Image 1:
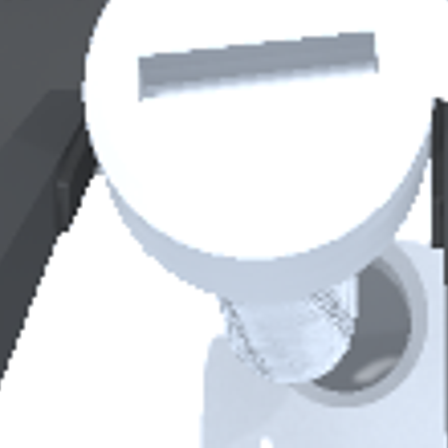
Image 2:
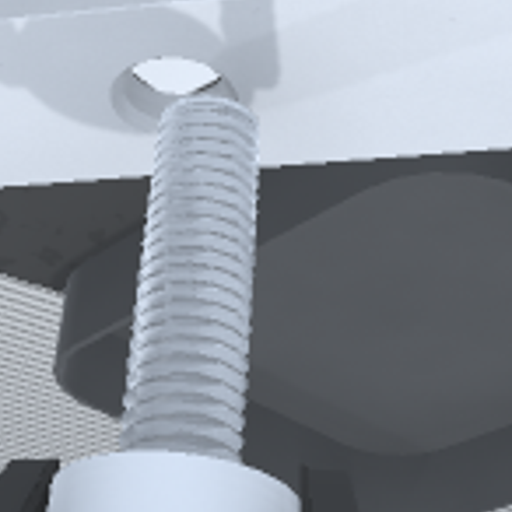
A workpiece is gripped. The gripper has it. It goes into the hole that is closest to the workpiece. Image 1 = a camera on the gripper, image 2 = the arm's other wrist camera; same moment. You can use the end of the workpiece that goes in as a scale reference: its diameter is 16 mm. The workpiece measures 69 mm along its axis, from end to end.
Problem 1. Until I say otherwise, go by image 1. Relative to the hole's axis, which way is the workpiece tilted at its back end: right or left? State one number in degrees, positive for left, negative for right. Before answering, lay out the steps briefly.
Tip at (289, 311)
50 mm back along its center line: (268, 150)
If it were straight, that would be at (257, 169)
The difference has a component of 11.0 px right
At about 10.55 px/mm, that's 11.0 / 10.55 = 1.0 mm
Its back end leans asin(1.0 / 50) = 1° that way, so its tip points left
Answer: -1

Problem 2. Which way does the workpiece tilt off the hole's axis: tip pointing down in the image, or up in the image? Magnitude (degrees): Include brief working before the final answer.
Tip at (289, 311)
50 mm back along its center line: (268, 150)
If it were straight, that would be at (257, 169)
The difference has a component of 19.0 px up in the image
At about 10.94 px/mm, that's 19.0 / 10.94 = 1.7 mm
Its back end leans asin(1.7 / 50) = 2° that way, so its tip points down in the image
Answer: down, 2°
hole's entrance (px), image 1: (343, 312)
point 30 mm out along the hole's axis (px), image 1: (333, 237)
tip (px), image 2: (209, 123)
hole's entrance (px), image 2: (173, 100)
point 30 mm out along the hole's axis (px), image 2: (157, 267)
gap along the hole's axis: 5.8 mm
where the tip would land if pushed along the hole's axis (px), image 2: (211, 94)
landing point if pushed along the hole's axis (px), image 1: (292, 324)
